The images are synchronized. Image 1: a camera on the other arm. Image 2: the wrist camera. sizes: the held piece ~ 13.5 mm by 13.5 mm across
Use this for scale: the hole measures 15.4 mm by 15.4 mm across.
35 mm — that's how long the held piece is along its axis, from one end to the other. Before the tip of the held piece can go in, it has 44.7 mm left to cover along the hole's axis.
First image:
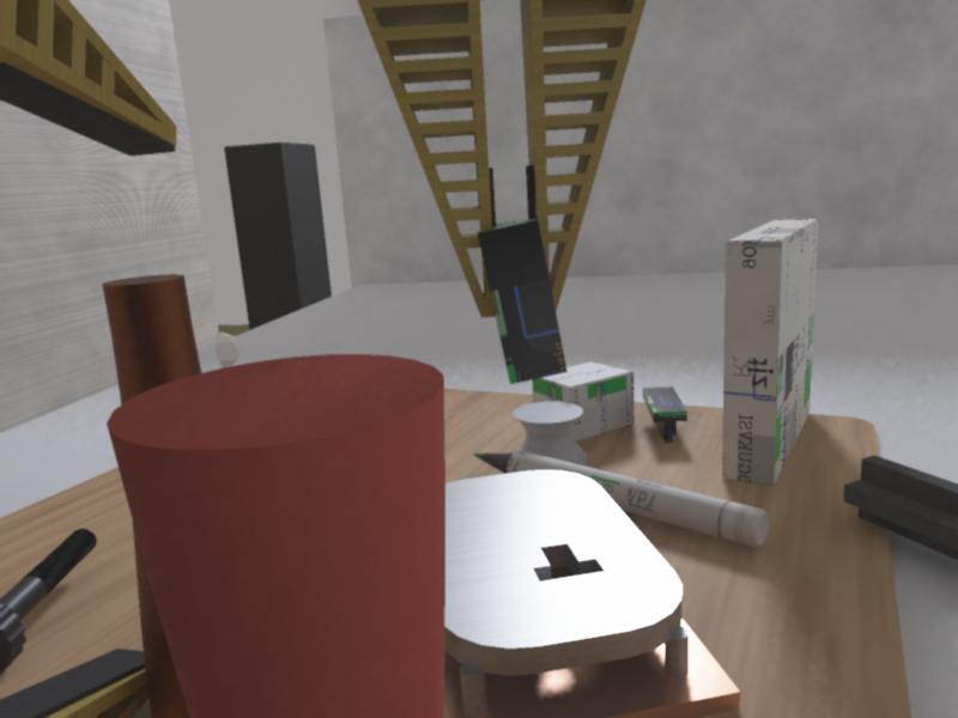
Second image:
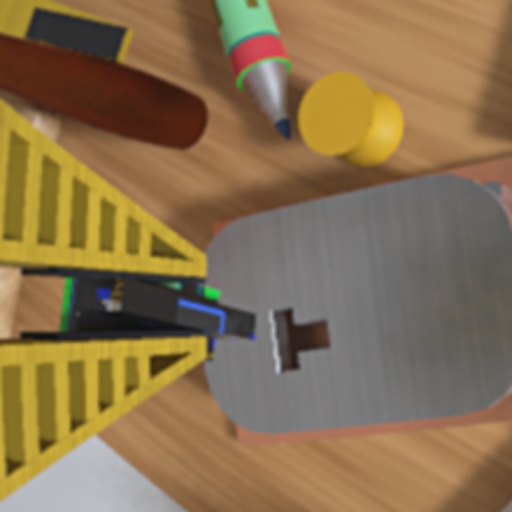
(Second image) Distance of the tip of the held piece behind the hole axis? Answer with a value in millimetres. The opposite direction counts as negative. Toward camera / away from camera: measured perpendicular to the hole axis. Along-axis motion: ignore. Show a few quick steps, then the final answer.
The second image: tip at [226, 326], hole at [301, 337]
The first image: tip at [535, 370], hole at [562, 560]
Let g be the gap along the axis, d the offset away from the second image's camera, and s the offset downward in the second image
s ≈ -2.9 mm
In the second image it looks 14.0 mm out along the axis: 0.52 g + 0.86 d + 0.01 s = 14.0
In the first image it looks 43.8 mm out along the axis: 0.87 g - 0.48 d + 0.08 s = 43.8
Solving: g = 44.7 mm, d = -10.7 mm
Answer: -10.7

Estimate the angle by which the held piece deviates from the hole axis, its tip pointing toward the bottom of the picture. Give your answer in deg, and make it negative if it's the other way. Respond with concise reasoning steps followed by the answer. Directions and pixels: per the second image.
Tip at [226, 326]
30 mm back along its center line: [115, 299]
If it were straight, that would be at [116, 328]
The difference has a component of 29.1 px toward the top of the picture
At about 6.41 px/mm, that's 29.1 / 6.41 = 4.5 mm
Its rear end leans asin(4.5 / 30) = 9° that way, so its tip points toward the bottom of the picture
Answer: 9

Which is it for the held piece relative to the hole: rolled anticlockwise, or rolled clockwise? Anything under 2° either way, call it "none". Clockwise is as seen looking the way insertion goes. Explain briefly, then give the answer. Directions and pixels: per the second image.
Across its tip, its midline runs from [223, 362] to [230, 291]
Matched to the hole, that would run from [227, 362] to [225, 291]
So it's rolled about 9° clockwise
Answer: Clockwise

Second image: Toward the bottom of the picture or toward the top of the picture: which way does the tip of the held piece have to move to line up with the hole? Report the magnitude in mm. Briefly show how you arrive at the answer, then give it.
Tip at [226, 326], hole at [301, 337]
Gap along the axis ≈ 44.7 mm
Pushed straight in, it lands at [338, 324]
Its miss has a component of 11.9 px toward the top of the picture
Scale that way ≈ 4.16 px/mm
Offset = 11.9 / 4.16 = 2.9 mm
Answer: Down, 2.9 mm
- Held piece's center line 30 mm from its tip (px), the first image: [510, 247]
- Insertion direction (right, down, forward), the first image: [0.06, 0.97, 0.24]
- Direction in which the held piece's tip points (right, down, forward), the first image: [0.21, 0.94, 0.26]
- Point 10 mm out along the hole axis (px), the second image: [279, 338]
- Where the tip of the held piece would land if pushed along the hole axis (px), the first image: [543, 540]
